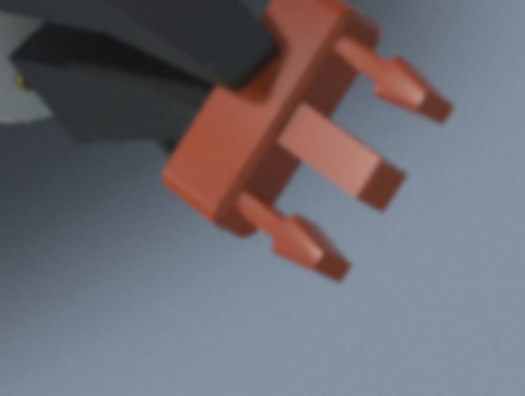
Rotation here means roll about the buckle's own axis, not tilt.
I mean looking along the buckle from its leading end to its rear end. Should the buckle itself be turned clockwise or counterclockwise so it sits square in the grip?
Clockwise
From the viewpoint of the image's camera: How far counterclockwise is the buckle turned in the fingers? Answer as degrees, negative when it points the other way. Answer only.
+19
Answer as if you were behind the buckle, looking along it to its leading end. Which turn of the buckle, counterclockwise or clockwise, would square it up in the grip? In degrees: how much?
19° counterclockwise
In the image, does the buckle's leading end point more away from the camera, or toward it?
Toward
